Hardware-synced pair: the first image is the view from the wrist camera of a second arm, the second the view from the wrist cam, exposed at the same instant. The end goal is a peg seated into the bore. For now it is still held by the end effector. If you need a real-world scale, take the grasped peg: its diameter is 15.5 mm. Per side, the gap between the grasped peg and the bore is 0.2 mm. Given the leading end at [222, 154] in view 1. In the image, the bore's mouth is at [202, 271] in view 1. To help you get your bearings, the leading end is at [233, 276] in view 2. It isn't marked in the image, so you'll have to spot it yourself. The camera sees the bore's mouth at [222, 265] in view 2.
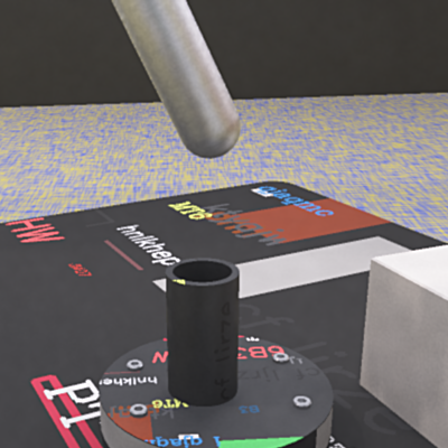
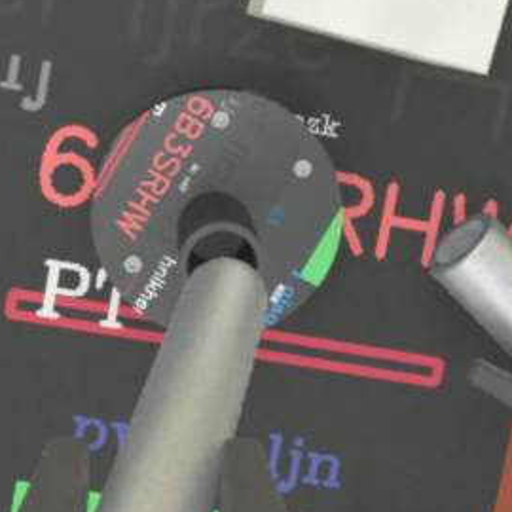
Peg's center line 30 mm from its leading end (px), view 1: [169, 44]
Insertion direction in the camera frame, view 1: [0.05, 0.93, 0.37]
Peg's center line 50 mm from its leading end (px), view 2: [163, 487]
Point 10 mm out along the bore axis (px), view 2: [224, 278]
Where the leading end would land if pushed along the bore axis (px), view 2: [223, 237]
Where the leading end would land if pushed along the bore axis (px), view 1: [221, 266]
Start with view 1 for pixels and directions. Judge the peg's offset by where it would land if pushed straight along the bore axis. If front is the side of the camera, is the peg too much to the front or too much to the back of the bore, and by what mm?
Too much to the back, 3.7 mm.
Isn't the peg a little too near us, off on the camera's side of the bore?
No
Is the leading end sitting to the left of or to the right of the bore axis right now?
Right
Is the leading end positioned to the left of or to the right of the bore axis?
Right
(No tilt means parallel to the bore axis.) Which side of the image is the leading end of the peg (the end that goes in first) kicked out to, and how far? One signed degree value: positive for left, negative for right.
-25°
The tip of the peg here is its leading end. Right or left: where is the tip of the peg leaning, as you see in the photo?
right
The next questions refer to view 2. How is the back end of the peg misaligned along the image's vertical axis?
Tilted down
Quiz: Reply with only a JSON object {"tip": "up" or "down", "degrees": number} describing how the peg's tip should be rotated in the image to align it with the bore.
{"tip": "down", "degrees": 20}
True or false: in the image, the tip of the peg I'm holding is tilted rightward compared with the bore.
True
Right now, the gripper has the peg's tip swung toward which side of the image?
Right
